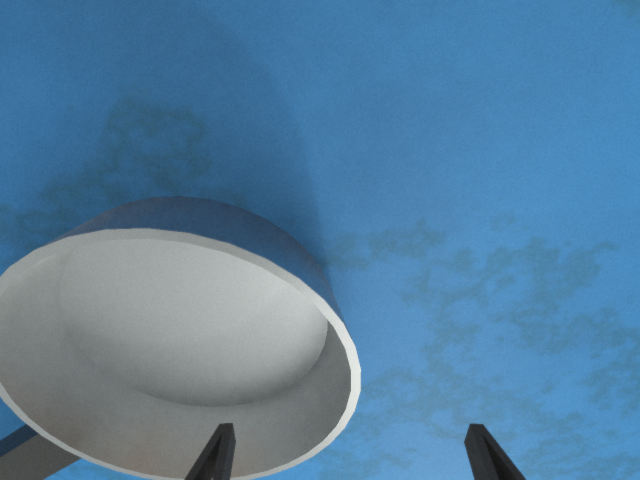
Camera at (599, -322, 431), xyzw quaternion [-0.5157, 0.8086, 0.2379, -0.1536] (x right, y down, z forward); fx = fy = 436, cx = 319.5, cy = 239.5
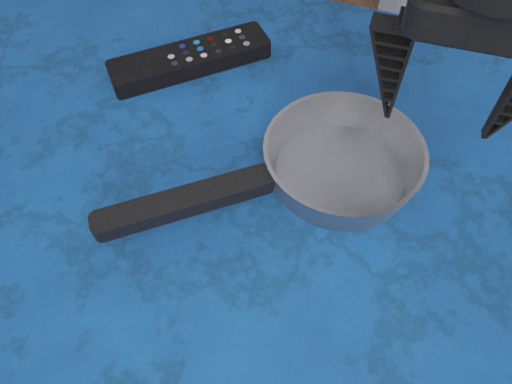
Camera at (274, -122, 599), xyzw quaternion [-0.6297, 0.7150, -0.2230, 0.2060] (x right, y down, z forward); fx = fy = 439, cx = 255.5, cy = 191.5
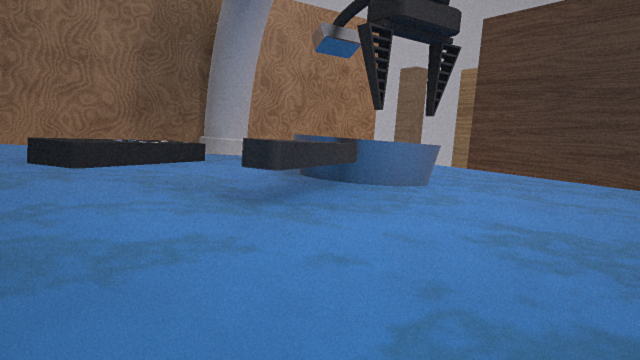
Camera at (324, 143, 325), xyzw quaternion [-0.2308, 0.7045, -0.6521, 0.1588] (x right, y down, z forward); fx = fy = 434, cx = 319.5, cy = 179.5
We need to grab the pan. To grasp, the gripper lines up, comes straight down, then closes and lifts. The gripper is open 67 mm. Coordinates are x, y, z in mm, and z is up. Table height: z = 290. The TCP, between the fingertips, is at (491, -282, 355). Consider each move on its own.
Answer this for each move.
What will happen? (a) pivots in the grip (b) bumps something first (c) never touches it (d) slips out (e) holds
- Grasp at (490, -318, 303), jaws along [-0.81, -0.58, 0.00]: c
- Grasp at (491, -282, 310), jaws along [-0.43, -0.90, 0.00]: a
